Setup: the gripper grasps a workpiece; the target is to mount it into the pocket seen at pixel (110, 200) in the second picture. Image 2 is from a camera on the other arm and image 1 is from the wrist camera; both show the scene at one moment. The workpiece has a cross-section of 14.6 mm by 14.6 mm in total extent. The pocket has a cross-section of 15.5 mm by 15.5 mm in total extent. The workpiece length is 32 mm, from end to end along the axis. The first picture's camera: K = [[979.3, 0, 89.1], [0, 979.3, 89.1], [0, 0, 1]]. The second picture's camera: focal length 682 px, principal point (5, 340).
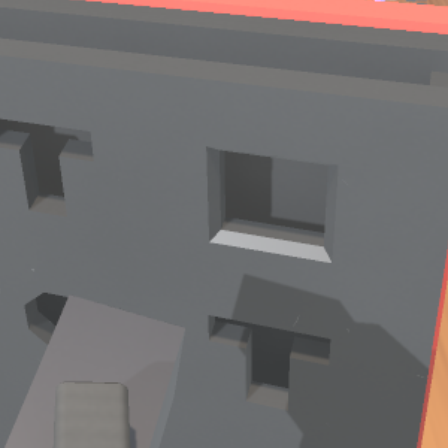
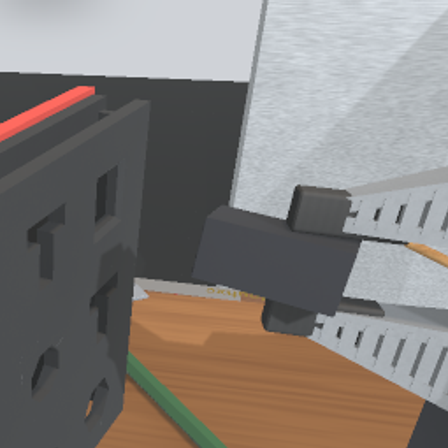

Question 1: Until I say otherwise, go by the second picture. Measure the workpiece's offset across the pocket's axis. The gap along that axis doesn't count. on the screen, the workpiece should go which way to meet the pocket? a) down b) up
b

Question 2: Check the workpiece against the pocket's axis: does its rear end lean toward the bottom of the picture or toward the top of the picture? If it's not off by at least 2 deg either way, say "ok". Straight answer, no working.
Down

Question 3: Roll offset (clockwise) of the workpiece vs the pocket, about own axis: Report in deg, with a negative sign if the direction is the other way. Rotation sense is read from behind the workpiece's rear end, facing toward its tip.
9

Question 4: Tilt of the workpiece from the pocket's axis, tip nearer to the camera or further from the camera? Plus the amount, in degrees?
Nearer, 3 deg

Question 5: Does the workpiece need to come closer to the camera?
No.

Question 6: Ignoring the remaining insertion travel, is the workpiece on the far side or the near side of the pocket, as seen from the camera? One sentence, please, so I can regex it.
It is on the near side.
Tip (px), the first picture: (123, 344)
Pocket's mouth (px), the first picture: (270, 205)
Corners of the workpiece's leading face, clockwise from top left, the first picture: (70, 292), (186, 325), (174, 394), (67, 361)
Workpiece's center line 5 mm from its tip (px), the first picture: (112, 377)
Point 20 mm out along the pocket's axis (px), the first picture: (240, 305)
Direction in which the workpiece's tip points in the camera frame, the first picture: [0.31, -0.61, 0.73]
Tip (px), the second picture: (205, 240)
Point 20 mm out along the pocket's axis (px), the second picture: (181, 214)
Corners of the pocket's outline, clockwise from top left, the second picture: (99, 182), (123, 164), (119, 217), (96, 237)
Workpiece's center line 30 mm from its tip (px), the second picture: (338, 274)
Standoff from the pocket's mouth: 30.4 mm
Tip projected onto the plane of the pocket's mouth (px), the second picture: (90, 216)
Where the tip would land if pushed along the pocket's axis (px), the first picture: (186, 191)

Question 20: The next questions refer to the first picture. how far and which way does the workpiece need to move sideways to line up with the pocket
12.2 mm right

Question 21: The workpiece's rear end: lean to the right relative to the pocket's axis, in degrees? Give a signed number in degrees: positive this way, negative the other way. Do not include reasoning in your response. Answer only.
2
